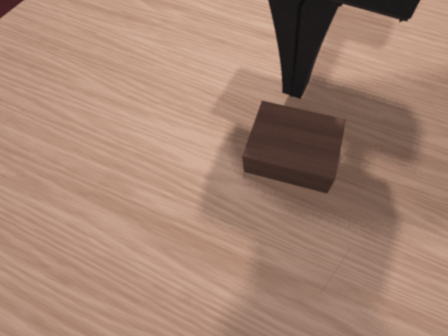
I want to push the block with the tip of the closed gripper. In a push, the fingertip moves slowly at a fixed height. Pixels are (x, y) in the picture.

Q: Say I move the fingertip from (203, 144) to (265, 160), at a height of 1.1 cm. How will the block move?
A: It slides, and turns counterclockwise by about 10° (seen from above).
